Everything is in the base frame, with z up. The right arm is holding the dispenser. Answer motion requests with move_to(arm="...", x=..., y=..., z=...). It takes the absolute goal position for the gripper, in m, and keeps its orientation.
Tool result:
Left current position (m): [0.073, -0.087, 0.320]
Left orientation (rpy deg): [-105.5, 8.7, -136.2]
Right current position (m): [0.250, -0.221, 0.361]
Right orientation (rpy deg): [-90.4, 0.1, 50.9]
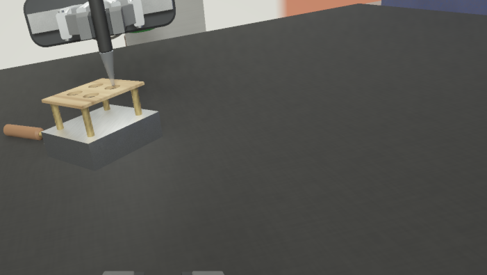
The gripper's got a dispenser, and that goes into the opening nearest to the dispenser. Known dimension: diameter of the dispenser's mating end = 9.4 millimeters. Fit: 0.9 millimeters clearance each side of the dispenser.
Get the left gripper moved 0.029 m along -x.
move_to(arm="left", x=0.044, y=-0.087, z=0.320)
